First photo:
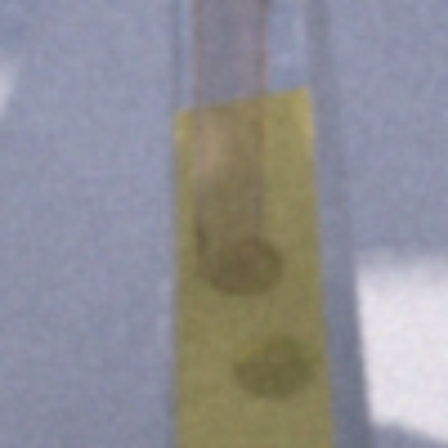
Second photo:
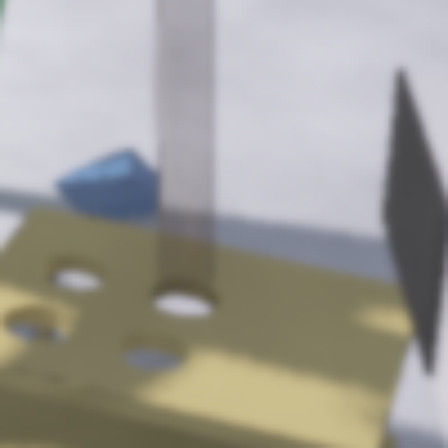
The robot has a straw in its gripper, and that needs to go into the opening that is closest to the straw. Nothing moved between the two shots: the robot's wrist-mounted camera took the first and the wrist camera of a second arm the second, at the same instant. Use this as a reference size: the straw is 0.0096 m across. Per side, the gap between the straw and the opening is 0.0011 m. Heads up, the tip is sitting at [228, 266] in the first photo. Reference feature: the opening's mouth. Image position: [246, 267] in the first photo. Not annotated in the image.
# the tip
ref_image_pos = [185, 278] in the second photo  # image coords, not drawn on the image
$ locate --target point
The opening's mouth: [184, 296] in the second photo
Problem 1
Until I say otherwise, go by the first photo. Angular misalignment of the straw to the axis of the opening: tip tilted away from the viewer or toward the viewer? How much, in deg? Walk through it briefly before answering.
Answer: If it were straight, the straw would be seen about 40° from end-on
It's seen about 35° from end-on
Its top leans 40 - 35 = 5° toward the viewer, so its tip points away from the viewer
=> 5° away
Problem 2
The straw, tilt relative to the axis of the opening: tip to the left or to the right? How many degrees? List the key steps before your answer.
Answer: Tip at [228, 266]
50 mm back along its center line: [230, 38]
If it were straight, that would be at [200, 15]
The difference has a component of 27.7 px to the right
At about 7.94 px/mm, that's 27.7 / 7.94 = 3.5 mm
Its top leans asin(3.5 / 50) = 4° that way, so its tip points to the left
=> 4° left
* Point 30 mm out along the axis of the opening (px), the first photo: [232, 128]
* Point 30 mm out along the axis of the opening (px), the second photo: [205, 132]
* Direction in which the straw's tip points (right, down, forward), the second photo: [0.03, 0.92, 0.39]
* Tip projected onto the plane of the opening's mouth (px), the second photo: [184, 288]
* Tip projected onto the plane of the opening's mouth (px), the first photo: [229, 274]
